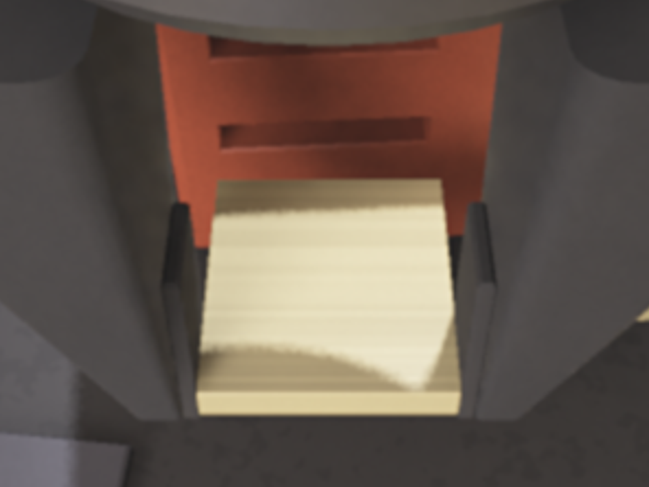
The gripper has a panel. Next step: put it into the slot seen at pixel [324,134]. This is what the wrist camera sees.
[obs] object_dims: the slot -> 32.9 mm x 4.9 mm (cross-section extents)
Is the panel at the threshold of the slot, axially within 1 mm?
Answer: No
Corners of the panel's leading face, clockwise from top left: [217, 178], [440, 178], [437, 200], [219, 200]
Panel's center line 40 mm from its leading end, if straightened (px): [347, 430]
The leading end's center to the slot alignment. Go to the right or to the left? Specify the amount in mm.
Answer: 0 mm
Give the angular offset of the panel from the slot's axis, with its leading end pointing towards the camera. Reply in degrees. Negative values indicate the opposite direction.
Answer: -10
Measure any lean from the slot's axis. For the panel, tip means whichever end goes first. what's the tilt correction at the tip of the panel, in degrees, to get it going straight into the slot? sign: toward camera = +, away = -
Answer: +10°
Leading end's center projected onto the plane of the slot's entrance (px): [321, 94]
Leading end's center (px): [328, 189]
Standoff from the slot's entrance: 19 mm
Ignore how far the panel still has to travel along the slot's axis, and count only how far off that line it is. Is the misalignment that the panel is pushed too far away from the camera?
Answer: No
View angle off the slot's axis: 44°
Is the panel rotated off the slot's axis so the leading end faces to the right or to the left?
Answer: Right
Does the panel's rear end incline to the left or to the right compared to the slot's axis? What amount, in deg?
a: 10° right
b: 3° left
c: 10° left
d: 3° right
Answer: b
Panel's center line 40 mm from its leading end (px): [328, 397]
